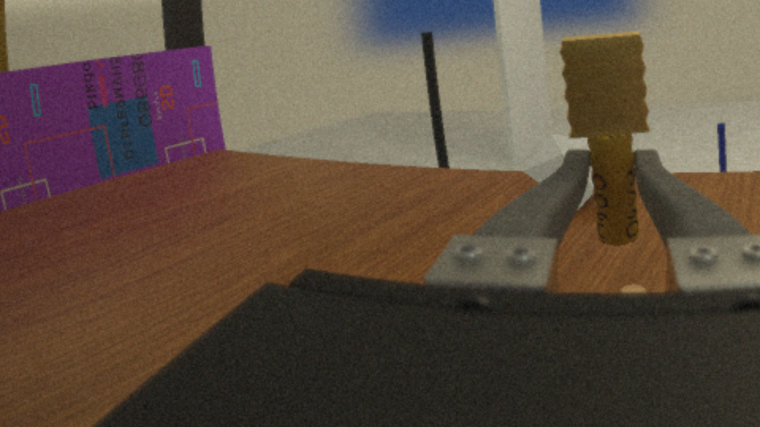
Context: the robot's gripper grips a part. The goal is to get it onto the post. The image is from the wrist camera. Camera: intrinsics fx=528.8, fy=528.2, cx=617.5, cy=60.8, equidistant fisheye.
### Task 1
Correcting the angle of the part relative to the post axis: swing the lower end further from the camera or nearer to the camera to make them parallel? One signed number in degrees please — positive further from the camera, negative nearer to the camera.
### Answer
-6
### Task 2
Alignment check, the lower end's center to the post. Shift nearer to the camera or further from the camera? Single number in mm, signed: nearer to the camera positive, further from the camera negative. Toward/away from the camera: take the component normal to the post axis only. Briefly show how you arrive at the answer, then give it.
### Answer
Lower end at [618, 235], post at [632, 289]
Gap along the axis ≈ 21.7 mm
Pushed straight on, it lands at [624, 290]
Its miss has a component of 0.8 px nearer to the camera
Scale that way ≈ 1.38 px/mm
Offset = 0.8 / 1.38 = 0.6 mm
So: -0.6
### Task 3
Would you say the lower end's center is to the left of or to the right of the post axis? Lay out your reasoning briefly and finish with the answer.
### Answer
Lower end at [618, 235], post at [632, 289]
Gap along the axis ≈ 21.7 mm
Pushed straight on, it lands at [624, 290]
Its miss has a component of 7.9 px to the left
Scale that way ≈ 2.87 px/mm
Offset = 7.9 / 2.87 = 2.8 mm
So: Left
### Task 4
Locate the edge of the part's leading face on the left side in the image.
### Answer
[598, 237]
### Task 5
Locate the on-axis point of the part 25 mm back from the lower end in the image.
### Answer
[612, 167]
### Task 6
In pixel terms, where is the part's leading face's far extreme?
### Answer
[618, 225]
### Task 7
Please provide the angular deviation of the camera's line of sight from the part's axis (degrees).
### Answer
60
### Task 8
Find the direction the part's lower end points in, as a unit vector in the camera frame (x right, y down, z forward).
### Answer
[0.08, 0.98, 0.19]
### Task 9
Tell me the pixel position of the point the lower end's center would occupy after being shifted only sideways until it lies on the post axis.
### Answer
[627, 234]
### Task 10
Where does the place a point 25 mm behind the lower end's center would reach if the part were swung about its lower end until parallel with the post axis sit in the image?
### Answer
[612, 165]
